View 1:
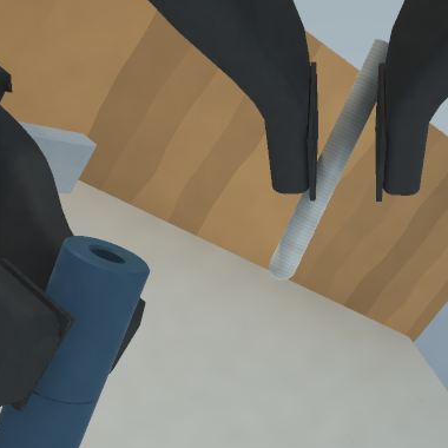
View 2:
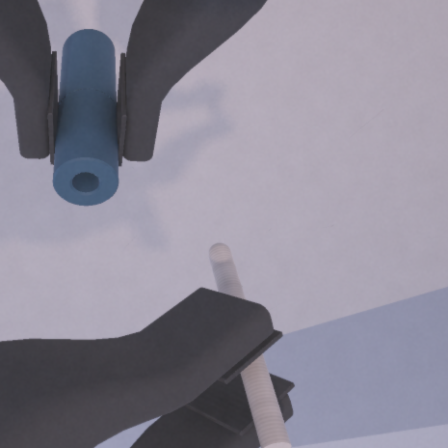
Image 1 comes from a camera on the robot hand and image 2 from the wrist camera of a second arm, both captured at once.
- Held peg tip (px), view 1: (277, 278)
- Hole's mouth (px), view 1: (108, 254)
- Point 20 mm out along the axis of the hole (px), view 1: (156, 132)
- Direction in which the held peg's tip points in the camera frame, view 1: [-0.44, 0.89, 0.14]
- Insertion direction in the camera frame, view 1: [-0.42, 0.88, 0.23]
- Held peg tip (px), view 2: (217, 245)
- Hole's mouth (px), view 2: (85, 184)
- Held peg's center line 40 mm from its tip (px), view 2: (267, 417)
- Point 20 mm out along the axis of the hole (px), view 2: (83, 261)
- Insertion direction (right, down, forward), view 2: [0.01, -0.76, 0.65]
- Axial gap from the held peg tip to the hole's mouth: 2.0 mm
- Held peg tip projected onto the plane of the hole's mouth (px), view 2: (216, 238)
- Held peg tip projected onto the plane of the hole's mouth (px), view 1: (272, 288)
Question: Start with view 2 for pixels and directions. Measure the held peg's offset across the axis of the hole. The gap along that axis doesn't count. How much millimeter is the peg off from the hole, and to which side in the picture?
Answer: 26.2 mm to the right
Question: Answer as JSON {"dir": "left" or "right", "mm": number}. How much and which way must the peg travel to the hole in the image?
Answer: {"dir": "left", "mm": 26.2}
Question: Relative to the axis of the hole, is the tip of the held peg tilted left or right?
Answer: Left
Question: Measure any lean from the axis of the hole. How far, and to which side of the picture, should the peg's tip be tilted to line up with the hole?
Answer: 5° to the right
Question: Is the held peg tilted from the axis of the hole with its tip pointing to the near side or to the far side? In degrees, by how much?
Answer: 0 degrees
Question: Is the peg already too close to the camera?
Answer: No
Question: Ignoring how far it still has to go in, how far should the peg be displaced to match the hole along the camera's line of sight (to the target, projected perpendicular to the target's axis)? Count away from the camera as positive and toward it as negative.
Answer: -19.8 mm
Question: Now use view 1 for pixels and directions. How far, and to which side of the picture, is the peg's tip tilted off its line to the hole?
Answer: 2° to the left
